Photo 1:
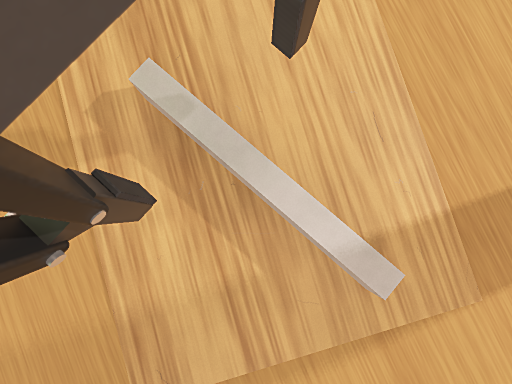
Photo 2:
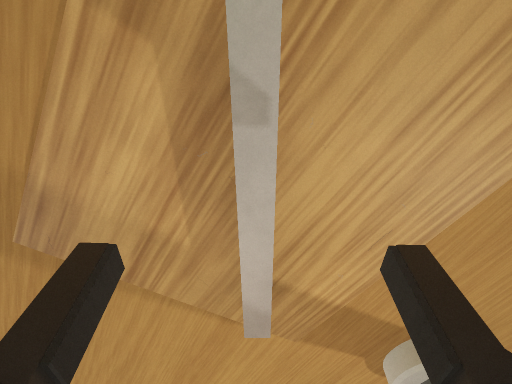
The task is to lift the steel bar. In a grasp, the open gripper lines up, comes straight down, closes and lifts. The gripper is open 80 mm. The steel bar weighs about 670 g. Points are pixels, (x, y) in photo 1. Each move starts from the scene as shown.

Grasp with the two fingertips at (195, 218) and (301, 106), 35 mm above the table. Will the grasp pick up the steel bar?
No.

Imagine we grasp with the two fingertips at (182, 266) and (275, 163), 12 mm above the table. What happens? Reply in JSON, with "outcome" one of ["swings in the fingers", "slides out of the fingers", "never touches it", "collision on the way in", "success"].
{"outcome": "success"}

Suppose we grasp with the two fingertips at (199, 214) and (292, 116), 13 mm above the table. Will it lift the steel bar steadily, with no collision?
Yes.

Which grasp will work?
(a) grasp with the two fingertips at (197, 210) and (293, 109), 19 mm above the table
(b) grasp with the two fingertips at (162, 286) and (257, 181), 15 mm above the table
(a)
